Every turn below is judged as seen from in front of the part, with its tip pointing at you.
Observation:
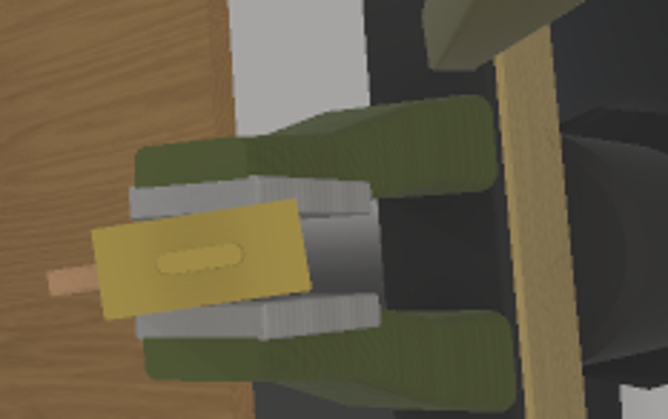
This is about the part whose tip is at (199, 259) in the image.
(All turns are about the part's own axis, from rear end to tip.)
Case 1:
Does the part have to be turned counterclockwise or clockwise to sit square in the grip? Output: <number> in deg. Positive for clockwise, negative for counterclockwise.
6
